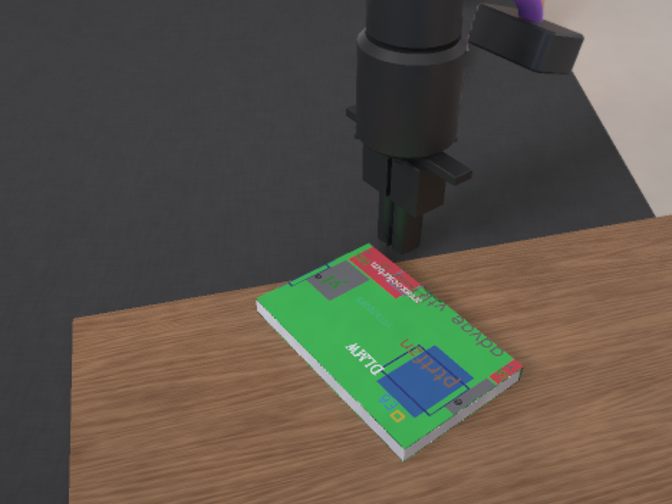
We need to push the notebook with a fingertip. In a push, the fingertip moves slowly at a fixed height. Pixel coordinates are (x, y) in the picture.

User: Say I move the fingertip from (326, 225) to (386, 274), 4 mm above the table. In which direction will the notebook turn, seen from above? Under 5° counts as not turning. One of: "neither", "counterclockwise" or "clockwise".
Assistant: clockwise
